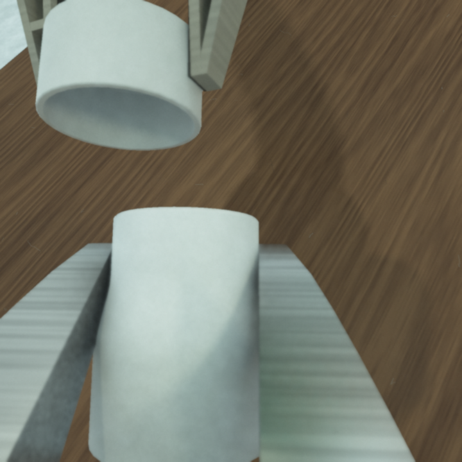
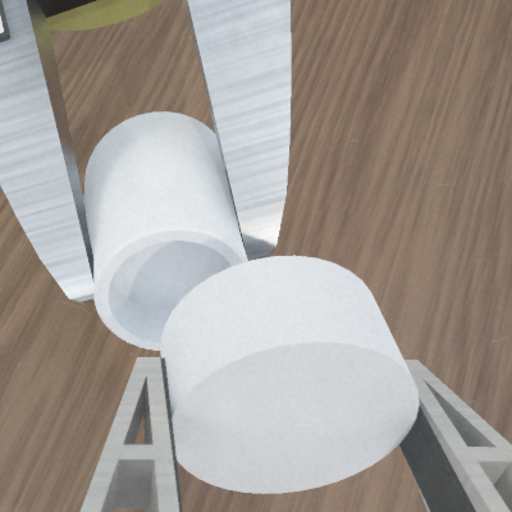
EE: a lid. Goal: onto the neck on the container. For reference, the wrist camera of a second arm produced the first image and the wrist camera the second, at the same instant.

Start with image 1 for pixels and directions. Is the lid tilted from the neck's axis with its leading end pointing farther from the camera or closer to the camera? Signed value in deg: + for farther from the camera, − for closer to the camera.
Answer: -2

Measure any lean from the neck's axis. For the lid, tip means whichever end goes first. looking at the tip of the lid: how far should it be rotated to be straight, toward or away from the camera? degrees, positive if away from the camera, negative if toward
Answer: +2°
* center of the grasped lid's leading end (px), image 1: (122, 123)
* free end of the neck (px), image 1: (187, 219)
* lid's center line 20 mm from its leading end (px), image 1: (126, 60)
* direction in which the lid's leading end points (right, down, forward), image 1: [-0.02, 0.99, -0.16]
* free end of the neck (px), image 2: (173, 295)
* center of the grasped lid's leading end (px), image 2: (266, 341)
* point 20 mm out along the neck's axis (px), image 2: (180, 348)
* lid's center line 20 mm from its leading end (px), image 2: (286, 413)
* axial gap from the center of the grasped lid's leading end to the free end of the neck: 28 mm
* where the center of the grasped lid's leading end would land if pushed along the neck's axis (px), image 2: (244, 265)
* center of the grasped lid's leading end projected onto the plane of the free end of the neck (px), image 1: (117, 217)
